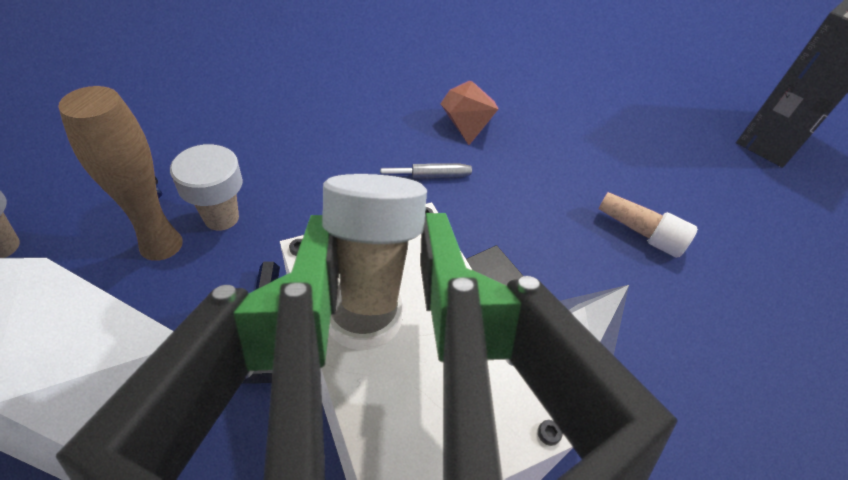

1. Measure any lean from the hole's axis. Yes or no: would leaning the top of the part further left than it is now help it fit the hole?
yes
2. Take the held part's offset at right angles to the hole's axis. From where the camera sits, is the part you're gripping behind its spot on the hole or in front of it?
In front
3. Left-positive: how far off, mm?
-1.7 mm
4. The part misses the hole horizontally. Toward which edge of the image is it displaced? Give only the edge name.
right
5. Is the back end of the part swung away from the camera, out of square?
Yes
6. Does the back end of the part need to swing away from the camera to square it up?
No
